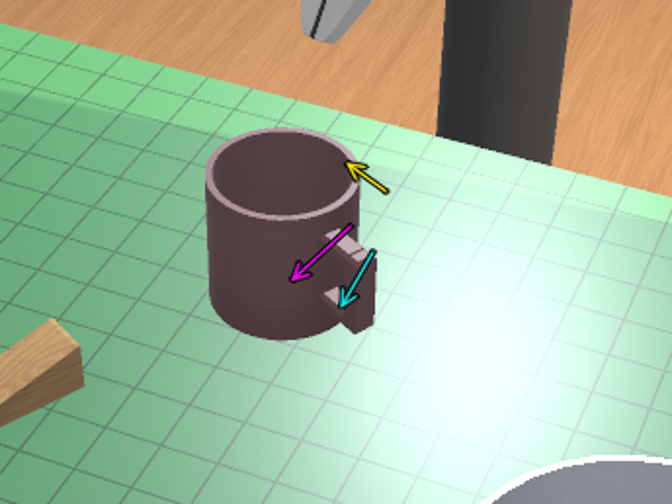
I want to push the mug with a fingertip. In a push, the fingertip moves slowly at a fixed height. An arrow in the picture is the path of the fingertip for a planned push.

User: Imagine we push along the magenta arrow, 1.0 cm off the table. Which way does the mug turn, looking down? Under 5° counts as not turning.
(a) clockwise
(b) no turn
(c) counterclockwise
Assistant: b
